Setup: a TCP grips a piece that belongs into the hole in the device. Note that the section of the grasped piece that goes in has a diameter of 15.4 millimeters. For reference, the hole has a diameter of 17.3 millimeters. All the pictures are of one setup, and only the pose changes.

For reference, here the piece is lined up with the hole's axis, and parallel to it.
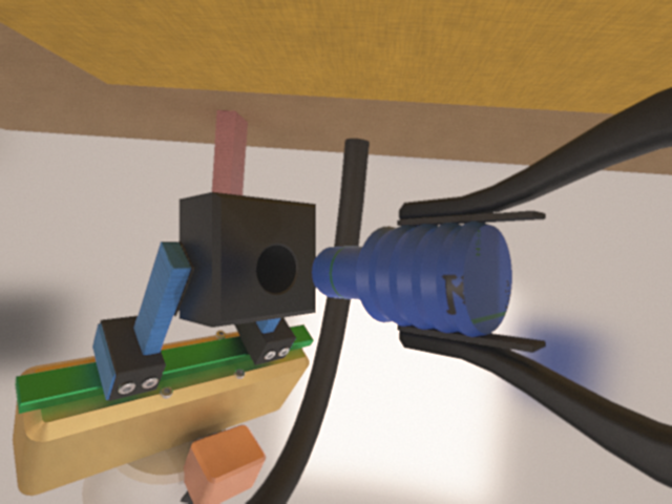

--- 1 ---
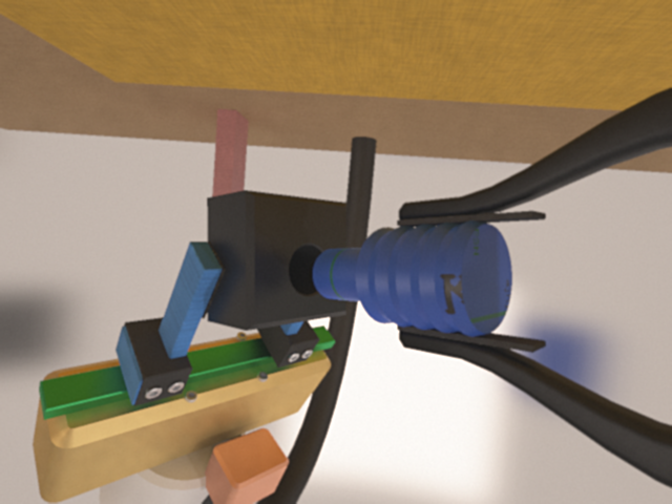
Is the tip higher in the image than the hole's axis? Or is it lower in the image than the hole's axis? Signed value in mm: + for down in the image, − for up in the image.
1

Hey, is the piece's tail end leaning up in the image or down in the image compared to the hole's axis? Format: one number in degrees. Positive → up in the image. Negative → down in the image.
0.8

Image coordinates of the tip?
(330,273)

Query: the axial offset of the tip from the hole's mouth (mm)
16

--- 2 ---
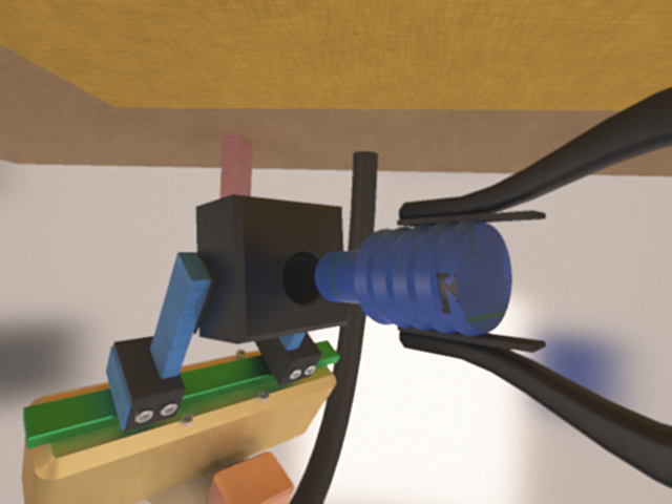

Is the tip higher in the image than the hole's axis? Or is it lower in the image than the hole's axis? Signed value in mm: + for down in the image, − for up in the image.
0

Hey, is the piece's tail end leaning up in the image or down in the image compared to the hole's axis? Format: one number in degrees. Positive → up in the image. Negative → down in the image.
-1.4

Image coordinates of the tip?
(333,276)

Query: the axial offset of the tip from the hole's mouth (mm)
10

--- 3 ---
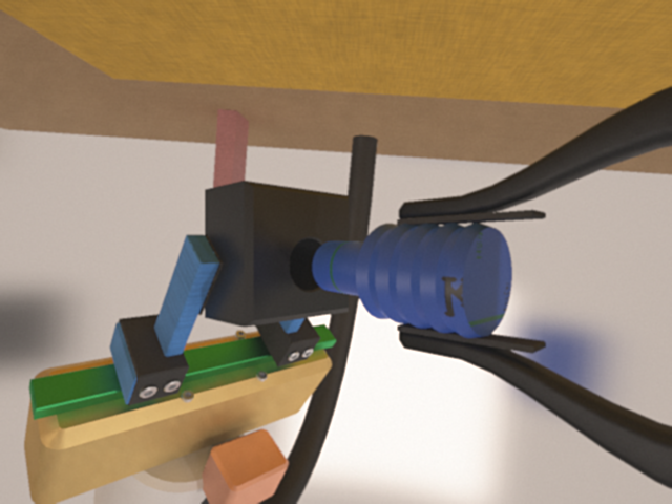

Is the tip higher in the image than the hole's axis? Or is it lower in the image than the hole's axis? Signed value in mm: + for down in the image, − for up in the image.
0

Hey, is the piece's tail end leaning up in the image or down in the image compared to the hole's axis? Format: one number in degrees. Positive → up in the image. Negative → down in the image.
-2.7

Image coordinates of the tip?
(330,265)

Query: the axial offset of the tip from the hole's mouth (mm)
11
